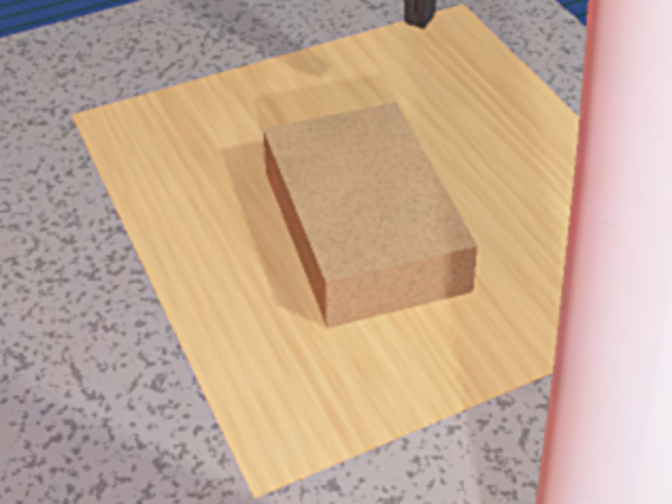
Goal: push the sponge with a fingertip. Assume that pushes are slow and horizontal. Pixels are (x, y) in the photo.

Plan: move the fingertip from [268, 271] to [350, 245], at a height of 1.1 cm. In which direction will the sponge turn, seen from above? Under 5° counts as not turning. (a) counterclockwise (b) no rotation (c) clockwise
a

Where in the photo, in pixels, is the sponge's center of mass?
[363, 207]

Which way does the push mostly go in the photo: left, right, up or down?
right
